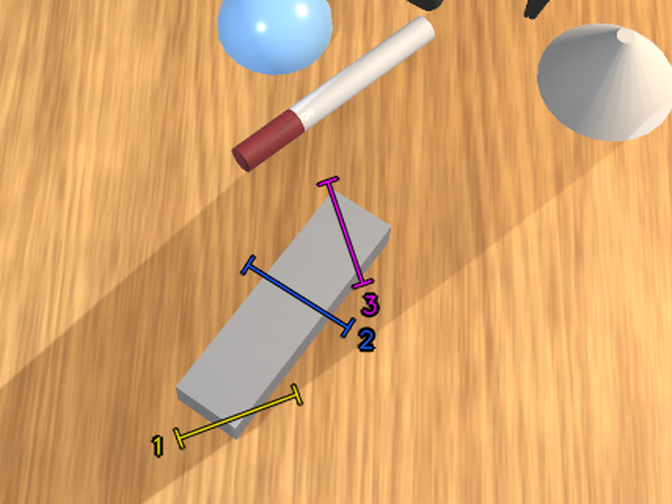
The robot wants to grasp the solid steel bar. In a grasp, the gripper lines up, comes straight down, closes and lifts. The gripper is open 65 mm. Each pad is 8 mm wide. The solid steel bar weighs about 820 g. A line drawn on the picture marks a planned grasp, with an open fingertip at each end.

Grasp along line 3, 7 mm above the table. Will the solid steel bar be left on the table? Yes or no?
Yes
